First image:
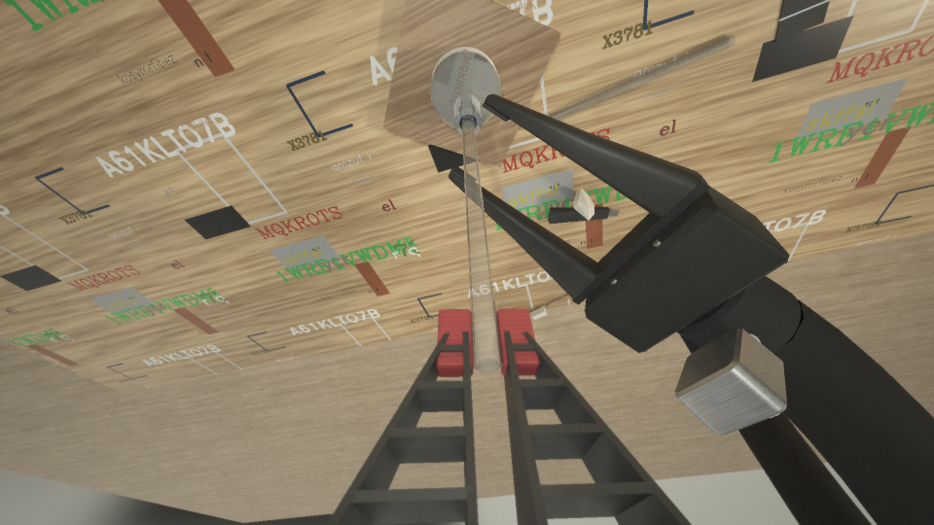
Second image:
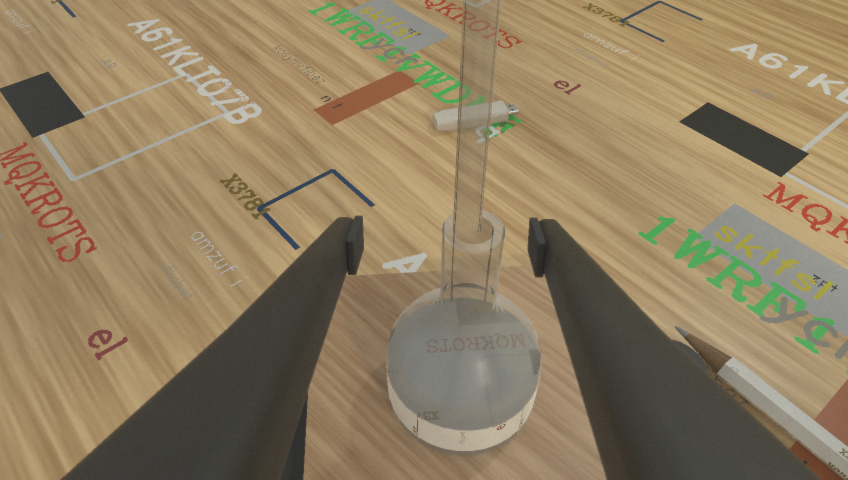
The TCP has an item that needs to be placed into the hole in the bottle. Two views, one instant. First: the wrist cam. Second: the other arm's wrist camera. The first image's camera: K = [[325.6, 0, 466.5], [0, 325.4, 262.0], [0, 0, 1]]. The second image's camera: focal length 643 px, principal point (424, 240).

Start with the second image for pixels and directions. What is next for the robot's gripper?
Shift the item 2 mm right. Then guide it straight in.
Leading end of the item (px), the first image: (467, 127)
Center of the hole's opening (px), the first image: (468, 123)
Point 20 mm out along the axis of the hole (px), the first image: (469, 136)
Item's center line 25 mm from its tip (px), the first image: (469, 143)
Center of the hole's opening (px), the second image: (473, 229)
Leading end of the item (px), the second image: (466, 229)
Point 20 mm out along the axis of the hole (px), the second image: (478, 175)
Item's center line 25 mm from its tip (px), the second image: (471, 159)
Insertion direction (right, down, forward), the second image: [0.00, 0.68, 0.73]
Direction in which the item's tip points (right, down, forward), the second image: [0.00, 0.68, 0.73]
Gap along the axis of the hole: 1 mm
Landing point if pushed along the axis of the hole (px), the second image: (466, 231)
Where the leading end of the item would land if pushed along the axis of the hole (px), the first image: (467, 126)
